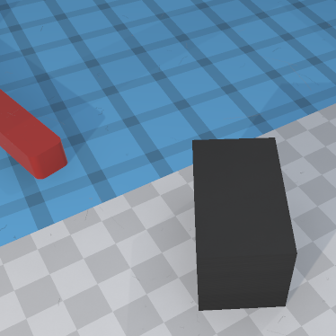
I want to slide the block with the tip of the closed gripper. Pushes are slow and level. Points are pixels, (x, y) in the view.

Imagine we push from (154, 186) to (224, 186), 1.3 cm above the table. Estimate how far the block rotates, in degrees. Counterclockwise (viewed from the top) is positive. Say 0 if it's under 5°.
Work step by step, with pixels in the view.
In the view, it goes mostly right.
The center of mass is at (237, 221). Projected to the push's height, it's at (237, 235).
The push's line passes above the center of mass.
Pushing right, above the center of mass, turns it clockwise.
Answer: -32
